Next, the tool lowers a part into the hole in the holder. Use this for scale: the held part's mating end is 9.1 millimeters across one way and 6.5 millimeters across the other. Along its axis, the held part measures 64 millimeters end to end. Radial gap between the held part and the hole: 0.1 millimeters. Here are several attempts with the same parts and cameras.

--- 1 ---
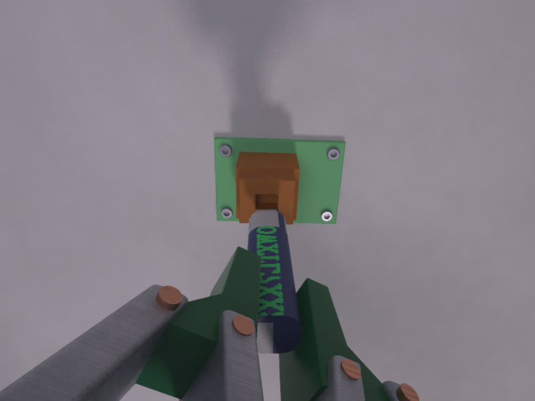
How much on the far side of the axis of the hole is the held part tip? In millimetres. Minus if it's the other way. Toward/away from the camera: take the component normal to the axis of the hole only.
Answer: 3
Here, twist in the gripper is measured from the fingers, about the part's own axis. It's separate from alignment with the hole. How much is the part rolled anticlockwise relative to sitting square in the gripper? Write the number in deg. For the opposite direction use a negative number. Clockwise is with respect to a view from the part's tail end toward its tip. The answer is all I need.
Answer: 28
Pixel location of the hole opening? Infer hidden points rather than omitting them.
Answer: (266, 202)
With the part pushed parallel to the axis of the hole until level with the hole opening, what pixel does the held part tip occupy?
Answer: (266, 209)
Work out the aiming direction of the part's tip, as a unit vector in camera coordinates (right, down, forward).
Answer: [-0.03, -0.42, 0.91]
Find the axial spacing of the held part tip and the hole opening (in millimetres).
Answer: 7 mm

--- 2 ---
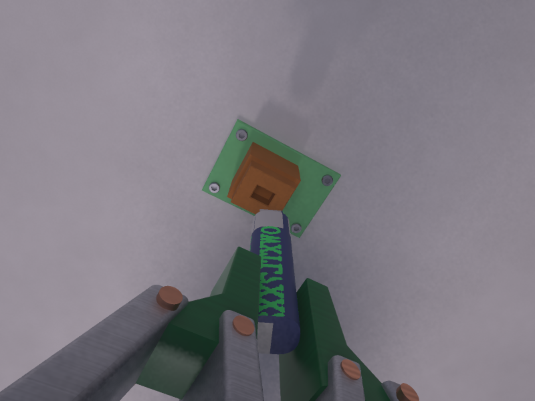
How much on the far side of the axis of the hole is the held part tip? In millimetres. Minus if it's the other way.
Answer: -1
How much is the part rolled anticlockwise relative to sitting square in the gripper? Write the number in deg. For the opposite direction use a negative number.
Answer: 24
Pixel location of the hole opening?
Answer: (262, 195)
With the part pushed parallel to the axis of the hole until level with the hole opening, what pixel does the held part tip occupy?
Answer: (271, 195)
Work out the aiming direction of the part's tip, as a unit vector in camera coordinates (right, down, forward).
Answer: [0.00, -0.42, 0.91]
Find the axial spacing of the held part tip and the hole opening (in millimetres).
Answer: 22 mm

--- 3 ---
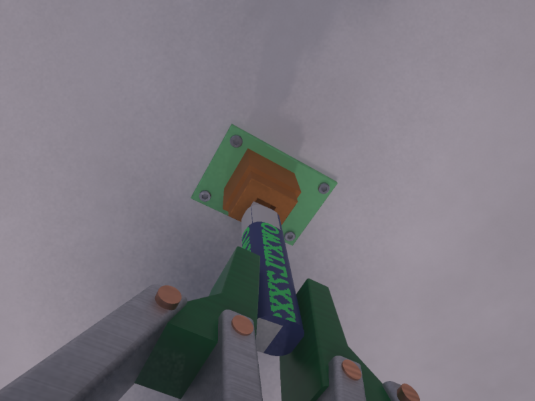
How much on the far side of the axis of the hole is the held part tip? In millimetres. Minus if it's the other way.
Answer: -5
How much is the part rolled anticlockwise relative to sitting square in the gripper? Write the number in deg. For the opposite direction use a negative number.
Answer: 0
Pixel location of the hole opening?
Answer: (263, 209)
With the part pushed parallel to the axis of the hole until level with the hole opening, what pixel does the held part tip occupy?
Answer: (258, 199)
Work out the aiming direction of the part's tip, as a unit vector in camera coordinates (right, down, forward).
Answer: [-0.08, -0.45, 0.89]
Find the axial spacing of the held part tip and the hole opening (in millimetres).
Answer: 11 mm

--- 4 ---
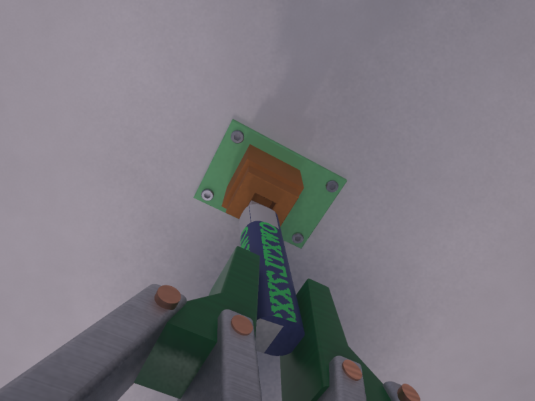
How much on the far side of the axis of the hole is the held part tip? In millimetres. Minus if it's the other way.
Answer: 1
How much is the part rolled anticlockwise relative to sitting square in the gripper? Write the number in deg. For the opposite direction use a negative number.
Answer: 0
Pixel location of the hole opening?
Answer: (261, 205)
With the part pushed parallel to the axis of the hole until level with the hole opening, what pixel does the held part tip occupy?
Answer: (257, 206)
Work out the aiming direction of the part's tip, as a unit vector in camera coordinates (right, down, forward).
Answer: [-0.10, -0.46, 0.88]
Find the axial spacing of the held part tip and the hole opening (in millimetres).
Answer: 4 mm

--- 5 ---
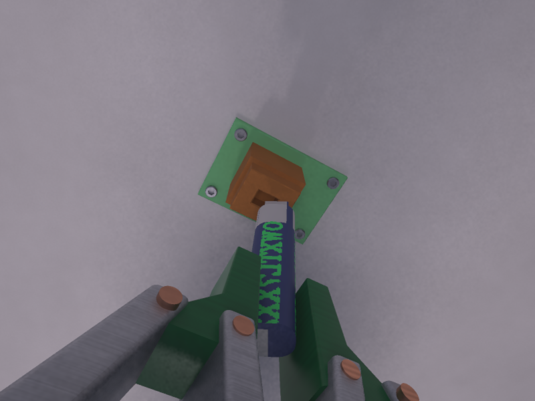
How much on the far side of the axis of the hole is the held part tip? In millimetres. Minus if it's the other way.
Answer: -1
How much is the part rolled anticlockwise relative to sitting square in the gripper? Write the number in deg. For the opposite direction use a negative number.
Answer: 28
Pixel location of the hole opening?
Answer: (264, 201)
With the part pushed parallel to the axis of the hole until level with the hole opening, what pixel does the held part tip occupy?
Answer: (276, 199)
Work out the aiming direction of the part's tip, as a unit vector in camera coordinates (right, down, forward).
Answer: [0.05, -0.50, 0.87]
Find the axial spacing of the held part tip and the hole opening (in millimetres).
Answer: 8 mm

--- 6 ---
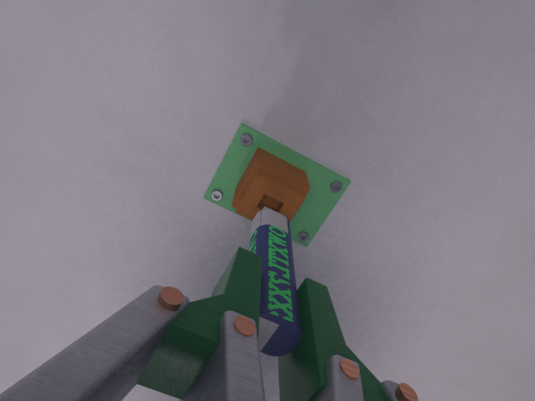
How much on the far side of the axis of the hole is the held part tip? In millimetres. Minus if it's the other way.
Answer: 0
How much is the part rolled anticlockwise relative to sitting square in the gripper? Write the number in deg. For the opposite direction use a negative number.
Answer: 0
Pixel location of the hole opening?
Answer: (270, 205)
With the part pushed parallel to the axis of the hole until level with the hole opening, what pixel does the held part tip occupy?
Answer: (270, 205)
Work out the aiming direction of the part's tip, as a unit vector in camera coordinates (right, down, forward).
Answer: [0.00, -0.42, 0.91]
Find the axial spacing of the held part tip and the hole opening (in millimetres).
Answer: 10 mm

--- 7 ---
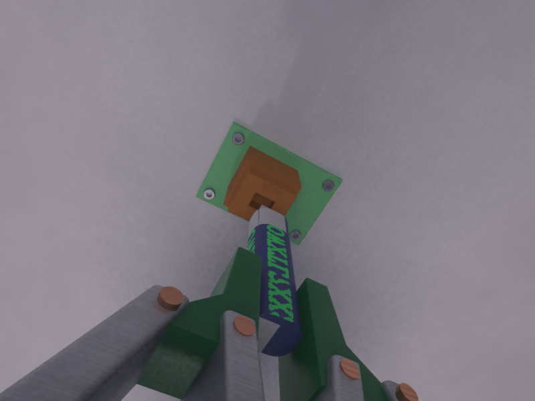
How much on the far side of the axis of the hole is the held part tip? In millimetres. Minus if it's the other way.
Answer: -1
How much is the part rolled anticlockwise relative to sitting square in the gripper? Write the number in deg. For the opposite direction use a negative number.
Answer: 0
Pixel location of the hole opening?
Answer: (261, 204)
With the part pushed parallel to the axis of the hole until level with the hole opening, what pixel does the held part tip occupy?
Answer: (267, 203)
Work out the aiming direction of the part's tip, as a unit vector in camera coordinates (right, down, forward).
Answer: [-0.02, -0.43, 0.90]
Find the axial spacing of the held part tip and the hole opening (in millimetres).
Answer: 11 mm

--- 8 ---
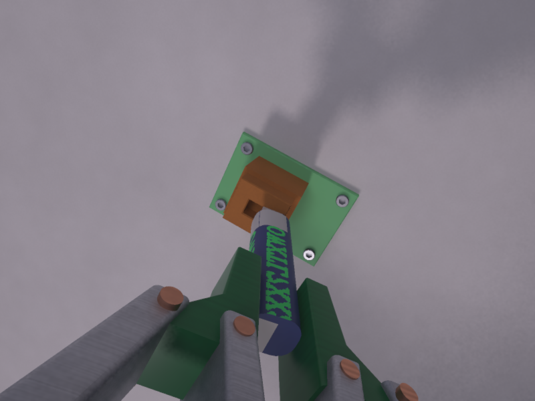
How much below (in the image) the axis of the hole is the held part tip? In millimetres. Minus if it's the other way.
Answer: 1
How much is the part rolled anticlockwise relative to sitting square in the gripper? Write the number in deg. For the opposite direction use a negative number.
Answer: 5
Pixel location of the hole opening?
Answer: (255, 212)
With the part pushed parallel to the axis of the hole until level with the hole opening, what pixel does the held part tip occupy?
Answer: (271, 214)
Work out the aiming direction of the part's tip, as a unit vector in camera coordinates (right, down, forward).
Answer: [0.00, -0.42, 0.91]
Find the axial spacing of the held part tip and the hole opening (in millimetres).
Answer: 2 mm
